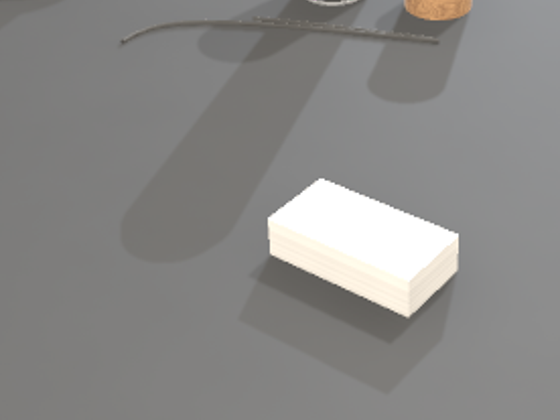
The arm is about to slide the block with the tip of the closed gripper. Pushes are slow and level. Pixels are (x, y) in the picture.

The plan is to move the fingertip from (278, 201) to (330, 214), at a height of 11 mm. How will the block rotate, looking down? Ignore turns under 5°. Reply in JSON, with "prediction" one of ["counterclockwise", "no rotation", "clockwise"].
{"prediction": "clockwise"}

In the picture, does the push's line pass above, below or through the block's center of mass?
Above it

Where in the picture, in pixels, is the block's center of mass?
(362, 244)

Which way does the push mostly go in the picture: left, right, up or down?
right
